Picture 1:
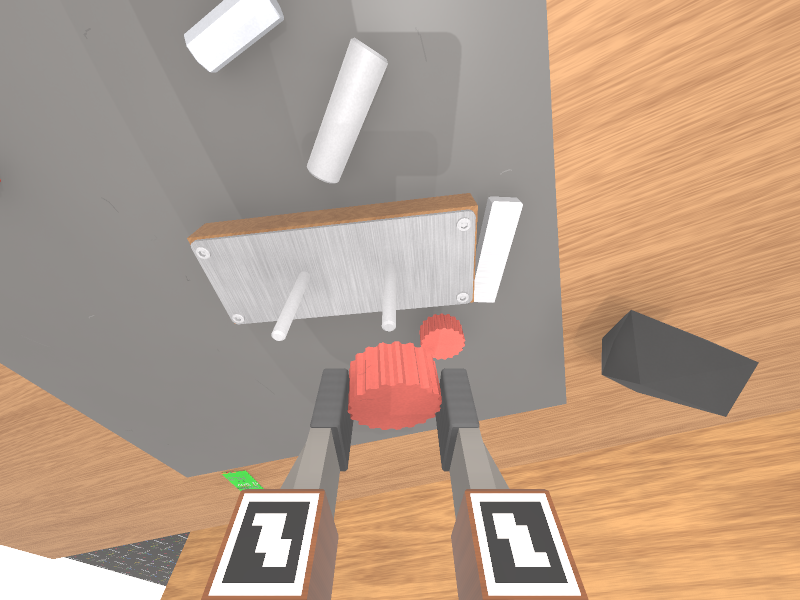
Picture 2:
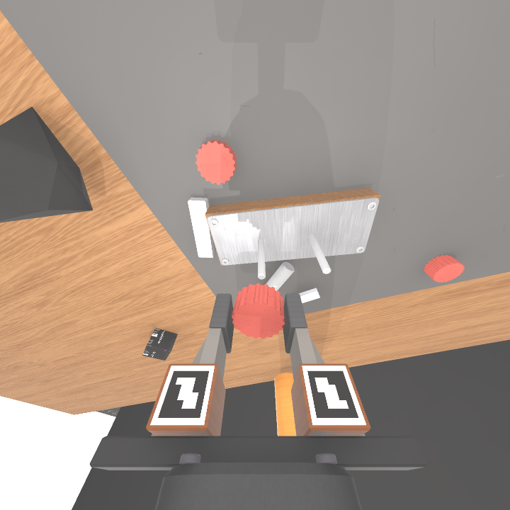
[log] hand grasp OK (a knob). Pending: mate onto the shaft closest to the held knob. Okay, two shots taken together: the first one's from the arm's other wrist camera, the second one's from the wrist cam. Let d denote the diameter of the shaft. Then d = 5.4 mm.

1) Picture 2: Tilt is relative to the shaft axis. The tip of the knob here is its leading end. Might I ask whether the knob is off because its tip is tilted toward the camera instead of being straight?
No
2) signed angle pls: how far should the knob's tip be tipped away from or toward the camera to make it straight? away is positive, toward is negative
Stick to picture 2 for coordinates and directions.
-7°
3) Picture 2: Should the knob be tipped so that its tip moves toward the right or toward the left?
Its tip should move toward the left.
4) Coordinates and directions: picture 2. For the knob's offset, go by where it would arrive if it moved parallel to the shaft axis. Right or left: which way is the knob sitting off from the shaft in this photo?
left
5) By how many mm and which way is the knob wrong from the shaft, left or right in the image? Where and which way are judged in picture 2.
1.5 mm left
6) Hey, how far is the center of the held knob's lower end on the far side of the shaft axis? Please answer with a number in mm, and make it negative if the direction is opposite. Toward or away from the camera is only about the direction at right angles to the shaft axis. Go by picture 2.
0.2
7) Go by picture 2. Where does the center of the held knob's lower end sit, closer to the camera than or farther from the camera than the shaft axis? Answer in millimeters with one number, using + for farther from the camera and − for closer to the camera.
0.2
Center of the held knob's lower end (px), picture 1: (392, 368)
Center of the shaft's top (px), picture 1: (388, 327)
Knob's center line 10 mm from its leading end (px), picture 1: (394, 396)
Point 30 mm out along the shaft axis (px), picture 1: (387, 394)
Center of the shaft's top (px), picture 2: (261, 277)
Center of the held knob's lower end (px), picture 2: (259, 302)
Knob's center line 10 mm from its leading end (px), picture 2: (258, 315)
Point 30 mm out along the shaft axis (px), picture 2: (262, 316)
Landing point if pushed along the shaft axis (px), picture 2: (259, 277)
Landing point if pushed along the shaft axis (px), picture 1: (392, 327)
